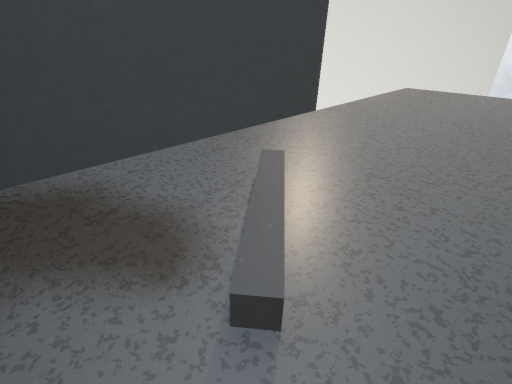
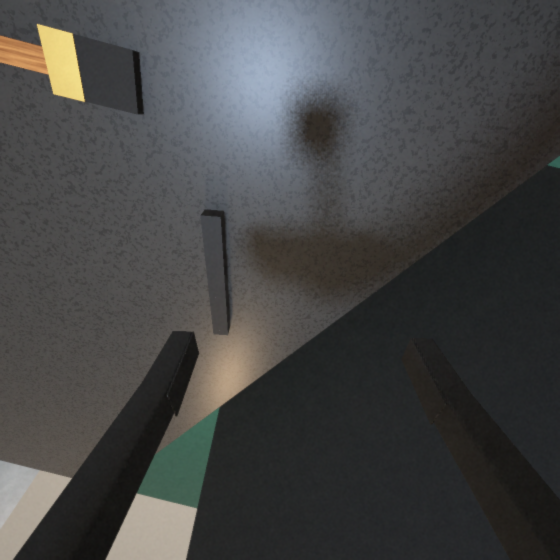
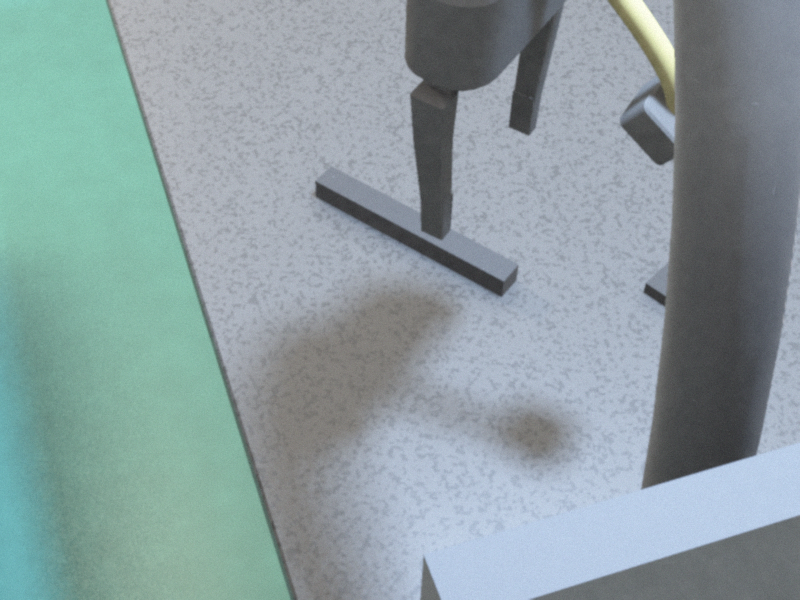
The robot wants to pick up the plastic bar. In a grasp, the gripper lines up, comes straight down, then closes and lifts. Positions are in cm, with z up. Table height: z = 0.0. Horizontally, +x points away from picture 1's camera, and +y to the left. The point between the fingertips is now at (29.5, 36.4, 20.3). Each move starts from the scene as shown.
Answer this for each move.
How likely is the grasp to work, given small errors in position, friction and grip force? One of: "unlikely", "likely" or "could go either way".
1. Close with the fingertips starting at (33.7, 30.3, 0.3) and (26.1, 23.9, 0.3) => unlikely
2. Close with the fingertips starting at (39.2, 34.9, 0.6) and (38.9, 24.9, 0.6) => likely
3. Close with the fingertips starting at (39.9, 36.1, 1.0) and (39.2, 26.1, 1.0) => unlikely
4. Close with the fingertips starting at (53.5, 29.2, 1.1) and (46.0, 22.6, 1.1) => unlikely
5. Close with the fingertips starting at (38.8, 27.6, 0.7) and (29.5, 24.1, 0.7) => unlikely
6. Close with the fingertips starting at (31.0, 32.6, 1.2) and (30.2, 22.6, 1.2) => likely
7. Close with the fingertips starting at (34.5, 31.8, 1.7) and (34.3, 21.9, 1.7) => could go either way
